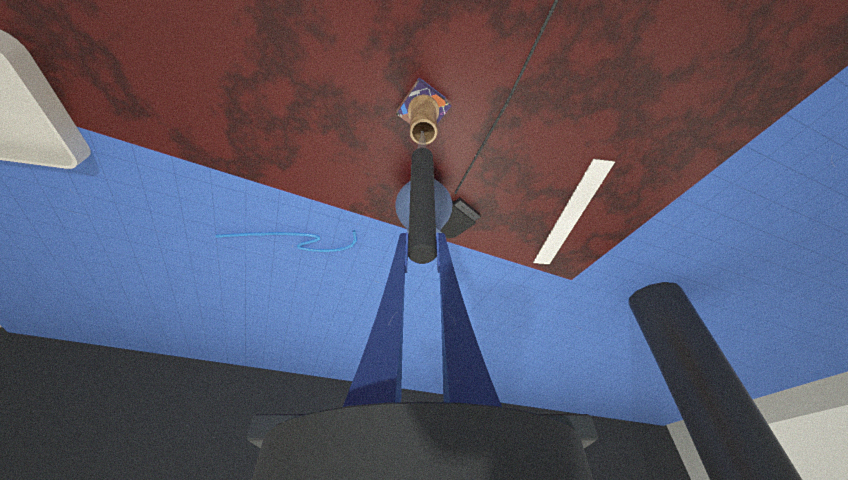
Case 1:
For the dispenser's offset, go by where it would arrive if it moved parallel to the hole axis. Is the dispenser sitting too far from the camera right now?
No
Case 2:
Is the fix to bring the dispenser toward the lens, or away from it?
Away from the lens, 1.4 mm.
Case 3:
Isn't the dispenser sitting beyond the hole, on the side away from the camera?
No
